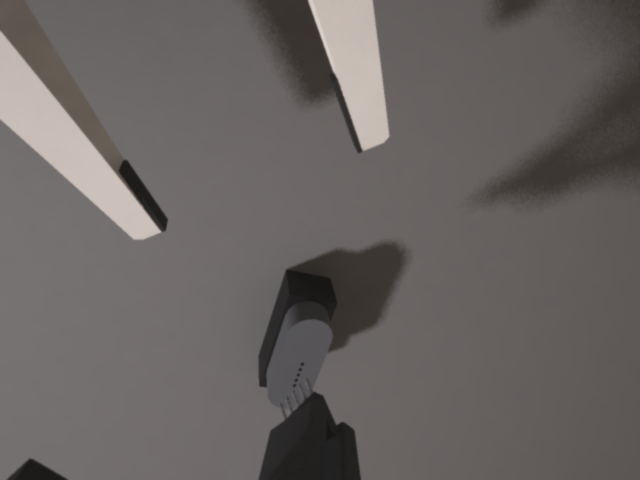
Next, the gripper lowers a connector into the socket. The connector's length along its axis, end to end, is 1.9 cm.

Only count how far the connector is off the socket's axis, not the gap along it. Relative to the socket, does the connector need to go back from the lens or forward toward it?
Back from the lens, 25 mm.
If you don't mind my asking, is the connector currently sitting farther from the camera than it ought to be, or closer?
closer
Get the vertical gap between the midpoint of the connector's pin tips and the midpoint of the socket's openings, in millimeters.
32 mm
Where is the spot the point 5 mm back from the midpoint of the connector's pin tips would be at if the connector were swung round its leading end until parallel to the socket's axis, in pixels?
(294, 406)
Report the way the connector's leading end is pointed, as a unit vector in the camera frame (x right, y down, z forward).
[-0.33, -0.50, 0.80]
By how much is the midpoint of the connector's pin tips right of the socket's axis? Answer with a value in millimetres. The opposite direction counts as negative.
-2
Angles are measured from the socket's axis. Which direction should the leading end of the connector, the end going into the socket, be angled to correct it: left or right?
right
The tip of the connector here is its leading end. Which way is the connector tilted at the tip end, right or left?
Left
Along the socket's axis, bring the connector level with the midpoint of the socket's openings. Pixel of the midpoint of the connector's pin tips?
(285, 318)
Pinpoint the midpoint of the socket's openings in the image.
(298, 375)
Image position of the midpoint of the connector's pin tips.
(293, 391)
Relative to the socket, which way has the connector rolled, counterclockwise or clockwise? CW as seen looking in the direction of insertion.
clockwise
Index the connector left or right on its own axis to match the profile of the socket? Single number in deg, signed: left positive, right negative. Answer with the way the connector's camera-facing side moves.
28.4
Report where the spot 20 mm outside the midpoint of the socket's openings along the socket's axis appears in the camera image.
(304, 420)
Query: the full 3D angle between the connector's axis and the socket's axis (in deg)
12.6 degrees
